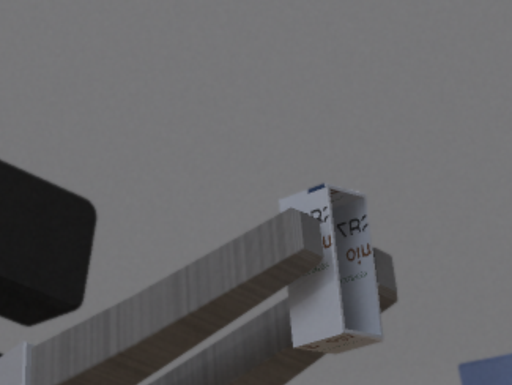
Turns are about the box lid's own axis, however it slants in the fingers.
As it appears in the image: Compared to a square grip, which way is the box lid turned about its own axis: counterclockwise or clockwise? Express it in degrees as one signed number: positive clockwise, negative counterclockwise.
-13
